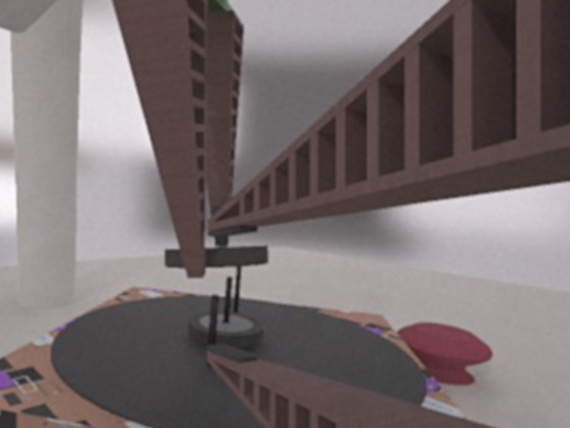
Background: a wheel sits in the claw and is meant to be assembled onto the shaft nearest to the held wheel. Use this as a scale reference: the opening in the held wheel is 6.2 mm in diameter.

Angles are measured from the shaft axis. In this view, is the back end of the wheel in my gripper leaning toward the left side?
Yes

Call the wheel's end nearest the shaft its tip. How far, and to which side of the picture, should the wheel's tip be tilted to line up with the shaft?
6° to the left

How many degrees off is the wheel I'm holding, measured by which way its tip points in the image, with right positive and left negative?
6°

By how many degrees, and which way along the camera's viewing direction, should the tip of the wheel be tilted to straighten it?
7° away from the camera

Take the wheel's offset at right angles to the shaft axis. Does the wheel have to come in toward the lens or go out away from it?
out

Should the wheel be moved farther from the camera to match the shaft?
Yes

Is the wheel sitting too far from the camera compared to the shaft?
No
